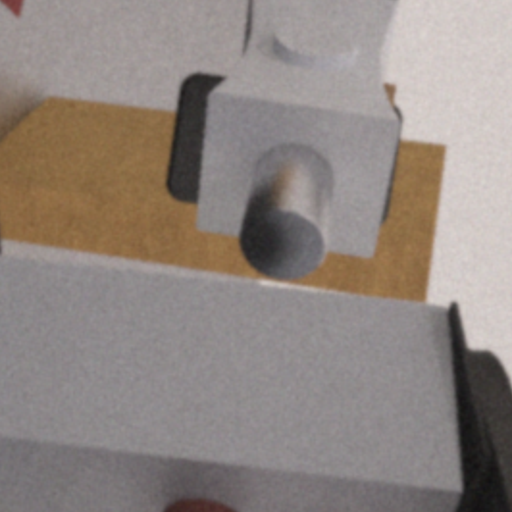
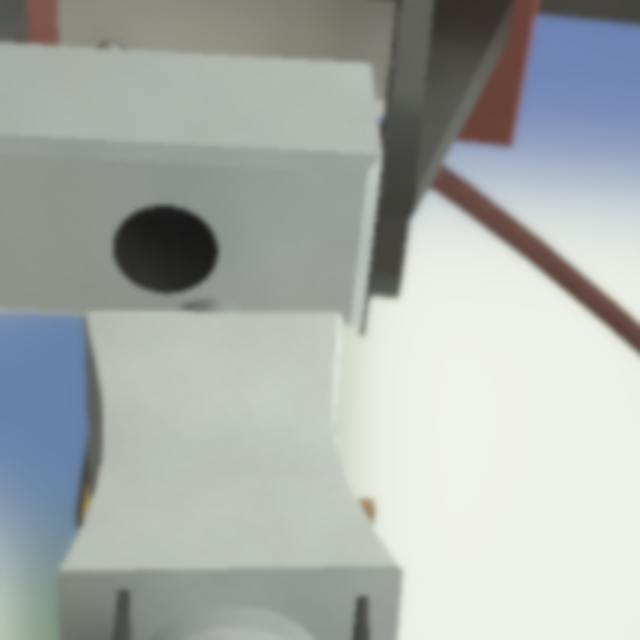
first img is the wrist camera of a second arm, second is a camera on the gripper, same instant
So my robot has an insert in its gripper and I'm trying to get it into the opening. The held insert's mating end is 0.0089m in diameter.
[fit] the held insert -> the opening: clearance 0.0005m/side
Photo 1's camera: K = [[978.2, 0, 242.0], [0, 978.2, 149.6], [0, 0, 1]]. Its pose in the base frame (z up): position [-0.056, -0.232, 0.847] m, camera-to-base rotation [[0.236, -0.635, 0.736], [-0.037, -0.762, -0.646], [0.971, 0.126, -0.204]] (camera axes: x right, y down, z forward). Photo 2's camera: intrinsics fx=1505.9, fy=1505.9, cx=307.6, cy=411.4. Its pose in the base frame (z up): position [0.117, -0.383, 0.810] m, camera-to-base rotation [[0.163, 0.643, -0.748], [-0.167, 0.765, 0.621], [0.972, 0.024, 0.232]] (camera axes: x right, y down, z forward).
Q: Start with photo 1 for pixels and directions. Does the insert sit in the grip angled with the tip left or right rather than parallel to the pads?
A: Left
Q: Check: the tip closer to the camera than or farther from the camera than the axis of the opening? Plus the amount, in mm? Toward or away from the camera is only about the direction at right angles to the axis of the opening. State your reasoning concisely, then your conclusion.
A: Photo 1: tip at (282, 245), opening at (228, 333)
Photo 2: tip at (208, 341), opening at (165, 250)
Let g be the gap along the axis, d the offset away from photo 1's camera, and s the offset to the right in photo 1
s ≈ 4.2 mm
In photo 1 it looks 9.2 mm out along the axis: 0.78 g - 0.62 d + 0.02 s = 9.2
In photo 2 it looks 7.7 mm out along the axis: 0.55 g - 0.83 d - 0.06 s = 7.7
Solving: g = 8.6 mm, d = -3.9 mm
=> 3.9 mm closer
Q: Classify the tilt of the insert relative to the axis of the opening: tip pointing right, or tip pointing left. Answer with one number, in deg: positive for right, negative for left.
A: -3
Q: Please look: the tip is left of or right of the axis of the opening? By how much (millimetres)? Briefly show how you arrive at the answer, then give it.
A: Tip at (282, 245), opening at (228, 333)
Gap along the axis ≈ 8.4 mm
Pushed straight in, it lands at (276, 311)
Its miss has a component of 45.1 px right
Scale that way ≈ 10.63 px/mm
Offset = 45.1 / 10.63 = 4.2 mm
=> 4.2 mm right
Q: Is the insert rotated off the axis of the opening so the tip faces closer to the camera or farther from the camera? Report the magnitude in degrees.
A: 10° closer
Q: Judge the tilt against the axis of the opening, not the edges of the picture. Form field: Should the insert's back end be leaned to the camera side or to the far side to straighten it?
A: The back end should be leaned 10° to the camera side.
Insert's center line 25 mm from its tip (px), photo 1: (302, 126)
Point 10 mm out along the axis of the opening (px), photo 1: (238, 257)
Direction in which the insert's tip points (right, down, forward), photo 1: [-0.13, 0.49, -0.86]
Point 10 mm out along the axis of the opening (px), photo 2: (160, 313)
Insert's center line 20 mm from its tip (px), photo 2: (215, 454)
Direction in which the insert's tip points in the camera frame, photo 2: [-0.09, -0.48, 0.87]
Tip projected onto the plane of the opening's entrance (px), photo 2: (210, 288)
